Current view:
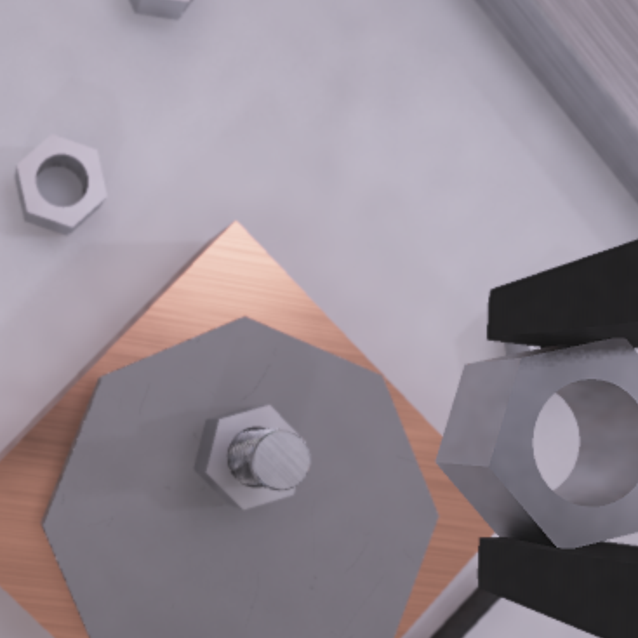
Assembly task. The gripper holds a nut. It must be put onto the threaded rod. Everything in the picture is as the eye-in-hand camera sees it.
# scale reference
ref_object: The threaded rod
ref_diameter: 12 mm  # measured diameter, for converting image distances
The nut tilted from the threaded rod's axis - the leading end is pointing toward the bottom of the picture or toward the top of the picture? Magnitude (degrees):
0 degrees

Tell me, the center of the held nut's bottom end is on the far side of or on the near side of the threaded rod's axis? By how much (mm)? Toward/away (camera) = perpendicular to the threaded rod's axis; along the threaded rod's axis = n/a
far side, 0.9 mm

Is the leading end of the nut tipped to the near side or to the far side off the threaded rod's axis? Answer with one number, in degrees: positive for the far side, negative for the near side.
1
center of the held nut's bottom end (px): (526, 440)
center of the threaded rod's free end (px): (281, 460)
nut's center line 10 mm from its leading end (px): (590, 442)
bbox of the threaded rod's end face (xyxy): [252, 430, 310, 490]
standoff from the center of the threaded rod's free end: 70.6 mm
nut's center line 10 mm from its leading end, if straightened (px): (592, 443)
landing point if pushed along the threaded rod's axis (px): (288, 432)
